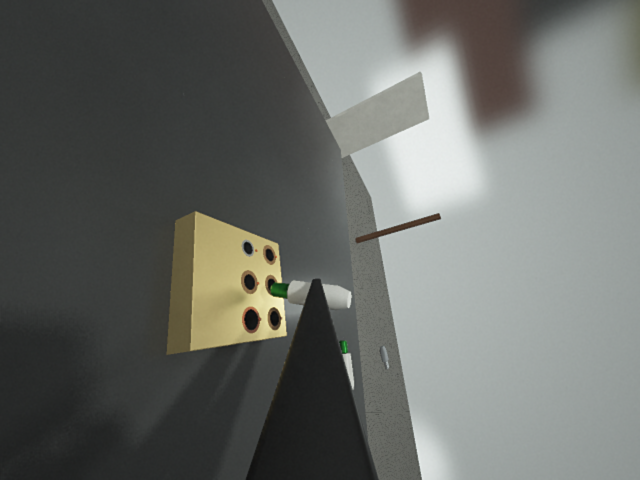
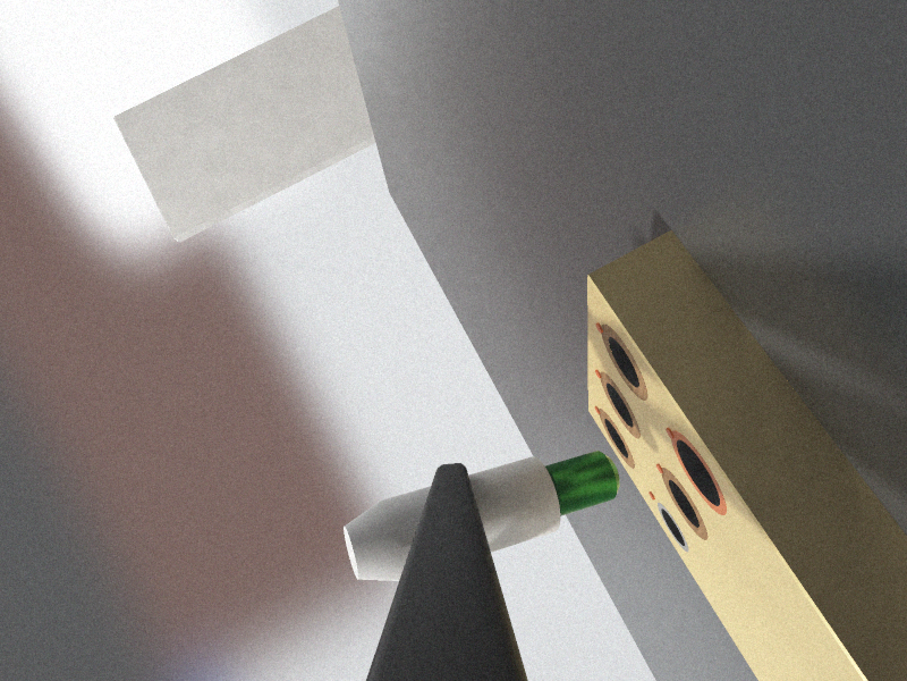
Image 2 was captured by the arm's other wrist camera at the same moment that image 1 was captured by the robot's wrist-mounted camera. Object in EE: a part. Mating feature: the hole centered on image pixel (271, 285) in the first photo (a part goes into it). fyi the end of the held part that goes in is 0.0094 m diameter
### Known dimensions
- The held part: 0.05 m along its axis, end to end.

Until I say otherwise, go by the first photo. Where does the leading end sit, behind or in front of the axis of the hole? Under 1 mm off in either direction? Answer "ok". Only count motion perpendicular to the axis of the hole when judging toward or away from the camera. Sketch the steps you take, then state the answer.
The first photo: leading end at (273, 289), hole at (271, 285)
The second photo: leading end at (610, 473), hole at (619, 405)
Let g be the gap along the axis, d the offset away from the first photo's camera, and s the offset downward in the first photo
s ≈ 2.7 mm
In the first photo it looks 0.1 mm out along the axis: 0.81 g + 0.58 d - 0.01 s = 0.1
In the second photo it looks 10.2 mm across the axis (down is positive): -0.88 d - 0.48 s = 10.2
Solving: g = 9.5 mm, d = -13.1 mm
Answer: In front
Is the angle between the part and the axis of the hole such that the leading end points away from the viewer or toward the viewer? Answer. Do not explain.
Toward
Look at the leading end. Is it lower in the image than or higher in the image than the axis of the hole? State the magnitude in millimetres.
2.7 mm lower
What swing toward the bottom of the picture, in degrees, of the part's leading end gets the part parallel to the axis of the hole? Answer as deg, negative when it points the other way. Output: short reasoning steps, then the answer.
Leading end at (273, 289)
30 mm back along its center line: (316, 295)
If it were straight, that would be at (314, 279)
The difference has a component of 16.5 px toward the bottom of the picture
At about 1.71 px/mm, that's 16.5 / 1.71 = 9.6 mm
Its tail end leans asin(9.6 / 30) = 19° that way, so its leading end points toward the top of the picture
Answer: 19
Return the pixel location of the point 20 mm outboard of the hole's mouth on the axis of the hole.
(295, 279)
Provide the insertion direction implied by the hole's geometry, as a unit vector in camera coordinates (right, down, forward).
[-0.88, 0.28, 0.38]
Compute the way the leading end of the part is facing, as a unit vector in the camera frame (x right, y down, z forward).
[-0.93, -0.05, 0.35]
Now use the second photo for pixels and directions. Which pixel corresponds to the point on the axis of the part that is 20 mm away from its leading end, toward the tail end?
(512, 503)
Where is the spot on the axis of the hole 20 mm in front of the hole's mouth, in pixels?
(532, 453)
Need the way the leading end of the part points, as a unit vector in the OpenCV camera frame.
[0.93, -0.22, 0.29]
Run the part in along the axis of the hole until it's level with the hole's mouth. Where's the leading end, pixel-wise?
(655, 448)
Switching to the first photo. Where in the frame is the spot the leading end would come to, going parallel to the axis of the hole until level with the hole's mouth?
(261, 292)
